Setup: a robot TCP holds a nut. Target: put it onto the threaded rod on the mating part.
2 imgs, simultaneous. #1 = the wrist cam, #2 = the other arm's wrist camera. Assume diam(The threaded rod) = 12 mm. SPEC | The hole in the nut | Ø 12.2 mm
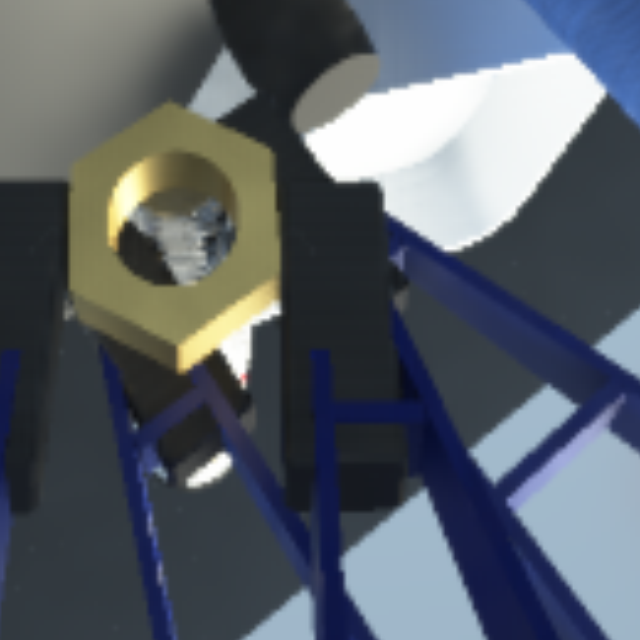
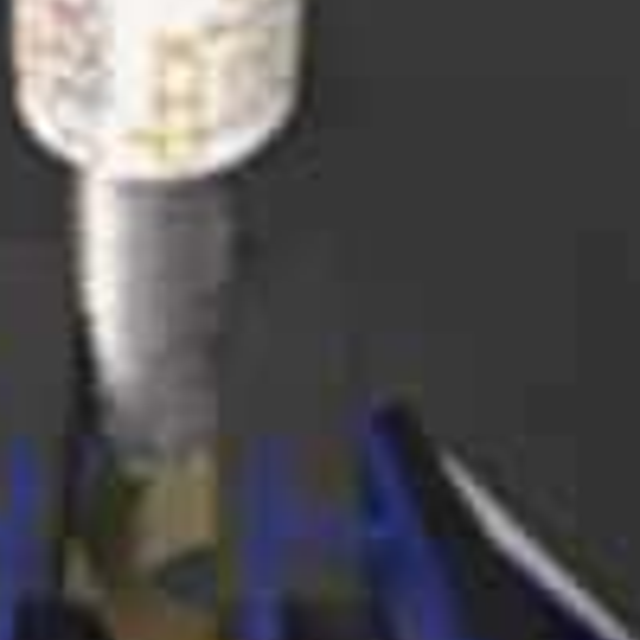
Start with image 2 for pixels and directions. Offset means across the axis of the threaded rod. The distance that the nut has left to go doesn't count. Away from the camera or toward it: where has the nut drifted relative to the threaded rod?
Toward it
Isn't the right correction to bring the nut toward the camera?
No
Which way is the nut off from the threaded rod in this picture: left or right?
right
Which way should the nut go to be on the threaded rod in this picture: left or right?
left
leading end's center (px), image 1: (176, 250)
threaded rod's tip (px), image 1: (172, 161)
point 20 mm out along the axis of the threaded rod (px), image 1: (167, 84)
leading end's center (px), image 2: (213, 530)
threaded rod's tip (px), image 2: (155, 410)
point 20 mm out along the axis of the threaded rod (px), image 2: (154, 574)
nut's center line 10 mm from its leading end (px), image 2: (210, 615)
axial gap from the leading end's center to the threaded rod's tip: 0.23 cm
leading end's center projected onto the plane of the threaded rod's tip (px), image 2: (214, 510)
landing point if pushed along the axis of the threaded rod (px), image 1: (177, 257)
